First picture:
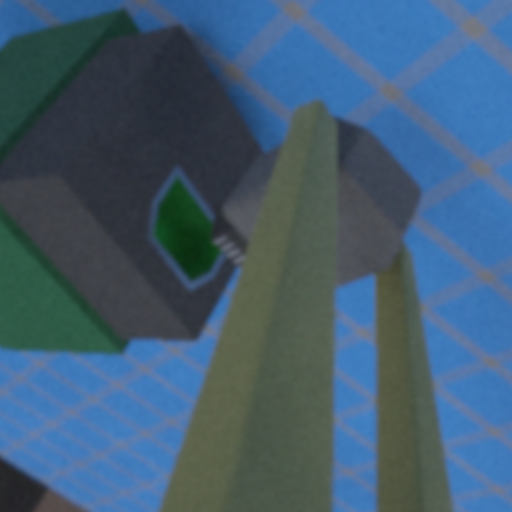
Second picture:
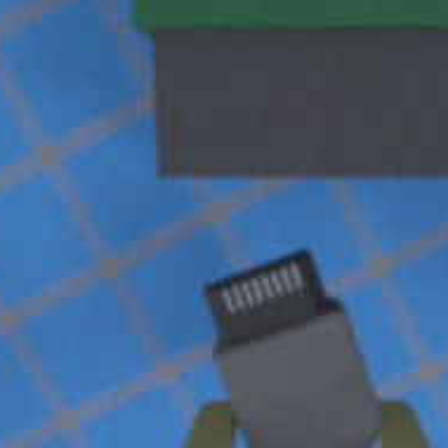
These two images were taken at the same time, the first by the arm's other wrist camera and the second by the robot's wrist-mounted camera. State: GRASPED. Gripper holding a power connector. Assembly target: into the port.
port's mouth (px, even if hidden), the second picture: (267, 176)
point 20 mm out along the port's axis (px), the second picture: (268, 302)
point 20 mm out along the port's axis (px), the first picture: (272, 229)
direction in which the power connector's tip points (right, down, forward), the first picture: [-0.66, 0.36, 0.65]
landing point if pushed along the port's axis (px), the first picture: (191, 244)
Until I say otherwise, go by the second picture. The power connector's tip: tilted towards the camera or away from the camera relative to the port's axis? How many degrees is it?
0 degrees
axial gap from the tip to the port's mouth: 14.7 mm
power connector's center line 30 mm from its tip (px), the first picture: (364, 188)
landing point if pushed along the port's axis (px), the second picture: (255, 176)
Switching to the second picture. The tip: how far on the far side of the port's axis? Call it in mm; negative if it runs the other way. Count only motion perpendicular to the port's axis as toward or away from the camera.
-0.8
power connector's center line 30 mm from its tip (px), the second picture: (317, 436)
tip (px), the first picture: (252, 241)
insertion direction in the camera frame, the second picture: [0.00, -0.97, -0.23]
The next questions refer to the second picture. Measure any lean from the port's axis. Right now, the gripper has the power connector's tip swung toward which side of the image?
Left
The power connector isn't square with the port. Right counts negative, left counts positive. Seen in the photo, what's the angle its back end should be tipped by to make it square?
19°
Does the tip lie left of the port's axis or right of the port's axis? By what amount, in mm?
left, 1.9 mm
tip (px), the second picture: (256, 270)
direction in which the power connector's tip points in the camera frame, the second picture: [-0.33, -0.91, -0.24]
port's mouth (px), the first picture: (188, 234)
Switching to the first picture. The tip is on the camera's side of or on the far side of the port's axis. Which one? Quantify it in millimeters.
far side, 0.7 mm
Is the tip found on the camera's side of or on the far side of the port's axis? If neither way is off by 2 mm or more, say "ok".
ok
